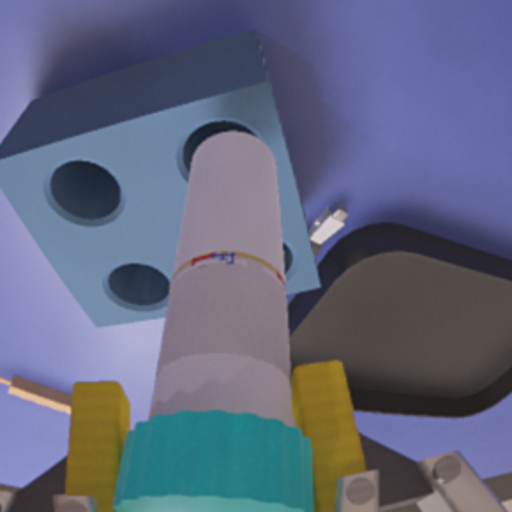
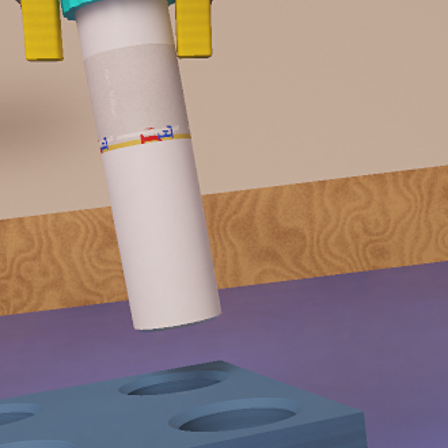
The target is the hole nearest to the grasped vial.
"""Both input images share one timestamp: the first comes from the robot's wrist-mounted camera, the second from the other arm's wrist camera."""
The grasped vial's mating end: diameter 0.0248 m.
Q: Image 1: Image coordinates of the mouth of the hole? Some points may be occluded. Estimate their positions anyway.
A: (222, 159)
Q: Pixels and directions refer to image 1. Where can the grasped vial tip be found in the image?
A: (233, 166)
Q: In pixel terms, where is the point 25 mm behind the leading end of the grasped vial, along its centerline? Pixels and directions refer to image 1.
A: (231, 221)
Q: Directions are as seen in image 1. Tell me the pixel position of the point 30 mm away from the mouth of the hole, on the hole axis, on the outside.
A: (223, 217)
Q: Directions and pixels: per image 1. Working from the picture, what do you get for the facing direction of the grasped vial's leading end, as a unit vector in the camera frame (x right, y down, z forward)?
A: [0.09, -0.54, 0.84]
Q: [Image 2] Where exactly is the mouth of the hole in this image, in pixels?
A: (174, 382)
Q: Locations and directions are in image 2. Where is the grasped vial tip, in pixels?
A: (178, 323)
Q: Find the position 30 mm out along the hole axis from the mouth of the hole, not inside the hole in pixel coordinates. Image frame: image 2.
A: (159, 273)
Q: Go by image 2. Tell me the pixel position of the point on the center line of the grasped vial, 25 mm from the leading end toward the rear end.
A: (162, 235)
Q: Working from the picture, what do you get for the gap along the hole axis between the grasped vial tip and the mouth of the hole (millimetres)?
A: 15.1
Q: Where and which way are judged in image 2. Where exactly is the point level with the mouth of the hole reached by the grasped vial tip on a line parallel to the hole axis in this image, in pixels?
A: (185, 376)
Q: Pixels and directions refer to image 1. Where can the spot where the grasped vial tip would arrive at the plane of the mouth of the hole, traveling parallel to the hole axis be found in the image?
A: (232, 140)
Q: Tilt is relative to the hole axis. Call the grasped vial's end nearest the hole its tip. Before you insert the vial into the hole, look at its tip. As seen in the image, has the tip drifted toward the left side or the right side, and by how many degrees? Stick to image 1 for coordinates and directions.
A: The right side, 3 degrees
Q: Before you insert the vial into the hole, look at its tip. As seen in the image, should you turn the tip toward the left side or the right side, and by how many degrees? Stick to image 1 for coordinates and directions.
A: The left side, 3 degrees
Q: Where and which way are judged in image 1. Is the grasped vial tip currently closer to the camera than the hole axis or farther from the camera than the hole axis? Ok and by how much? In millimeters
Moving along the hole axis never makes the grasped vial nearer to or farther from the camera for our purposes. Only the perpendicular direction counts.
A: 7.0 mm closer
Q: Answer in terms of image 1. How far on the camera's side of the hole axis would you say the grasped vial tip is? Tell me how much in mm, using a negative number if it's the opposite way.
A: 7.0
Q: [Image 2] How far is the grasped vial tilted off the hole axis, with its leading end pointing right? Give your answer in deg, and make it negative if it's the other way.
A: 3
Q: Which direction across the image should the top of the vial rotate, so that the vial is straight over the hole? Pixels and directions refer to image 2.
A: Right
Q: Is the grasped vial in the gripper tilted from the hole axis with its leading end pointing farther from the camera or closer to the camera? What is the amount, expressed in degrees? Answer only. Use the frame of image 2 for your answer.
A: 0 degrees
